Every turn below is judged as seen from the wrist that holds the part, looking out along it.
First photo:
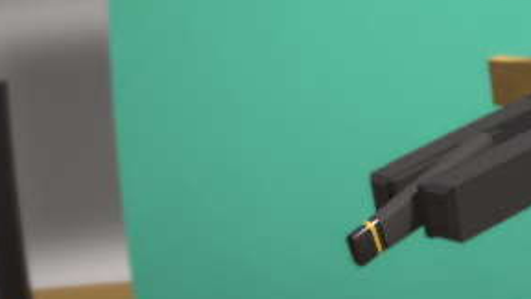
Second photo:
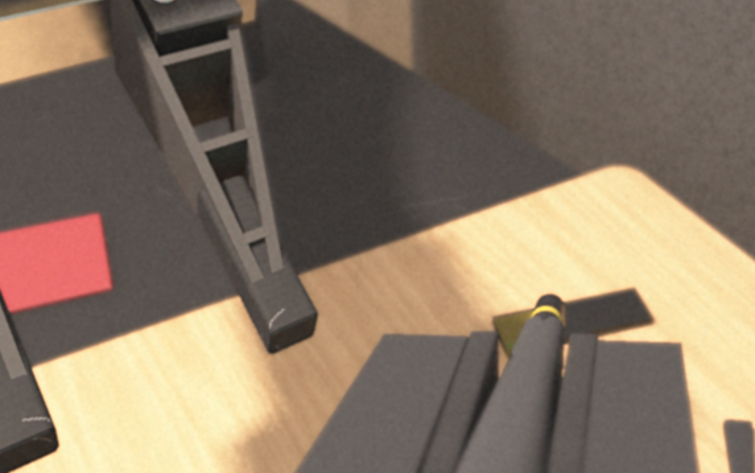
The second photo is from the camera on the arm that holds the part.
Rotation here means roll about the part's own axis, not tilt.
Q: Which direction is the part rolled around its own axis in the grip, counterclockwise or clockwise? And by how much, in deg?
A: 1 deg clockwise
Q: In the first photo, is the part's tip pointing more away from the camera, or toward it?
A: Toward
